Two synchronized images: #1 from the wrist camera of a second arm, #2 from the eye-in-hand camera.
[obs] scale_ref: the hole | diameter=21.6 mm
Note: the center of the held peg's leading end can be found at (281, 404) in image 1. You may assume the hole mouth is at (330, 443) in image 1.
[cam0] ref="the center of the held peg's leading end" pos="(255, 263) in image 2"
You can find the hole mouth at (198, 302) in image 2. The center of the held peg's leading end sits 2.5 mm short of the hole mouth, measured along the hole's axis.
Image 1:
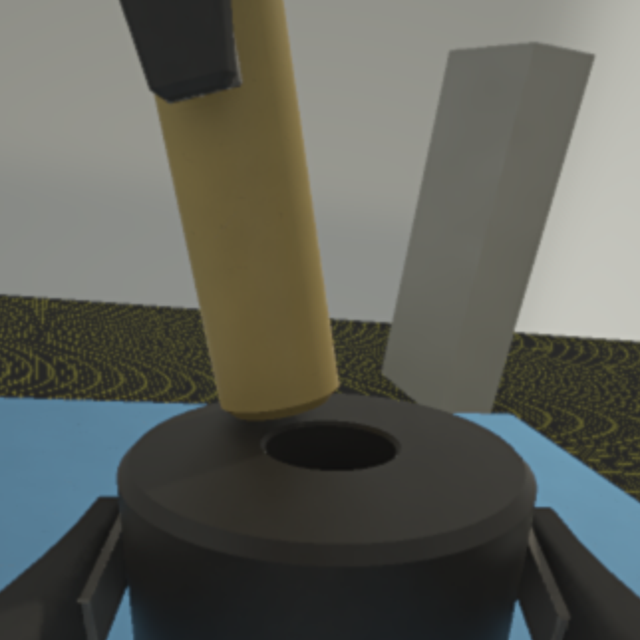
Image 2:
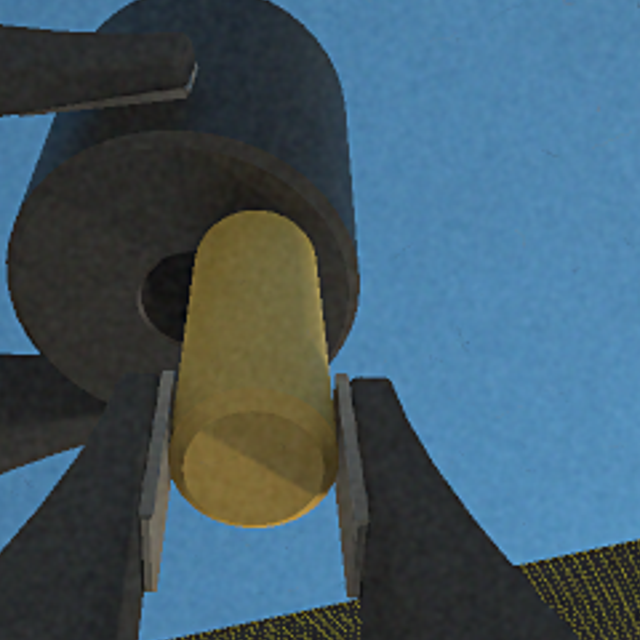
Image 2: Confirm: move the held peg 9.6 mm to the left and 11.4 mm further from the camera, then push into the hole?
No. Tilt the held peg's back end 11.2 degrees further from the camera, pivoting on its tip. Then make that move, and guide it straight in.
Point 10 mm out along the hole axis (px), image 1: (333, 384)
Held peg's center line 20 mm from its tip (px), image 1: (260, 288)
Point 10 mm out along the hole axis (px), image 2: (194, 336)
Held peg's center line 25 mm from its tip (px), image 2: (254, 329)
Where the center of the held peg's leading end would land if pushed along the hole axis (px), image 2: (255, 255)
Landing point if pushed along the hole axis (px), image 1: (281, 418)
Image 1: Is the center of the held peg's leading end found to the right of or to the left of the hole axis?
Left
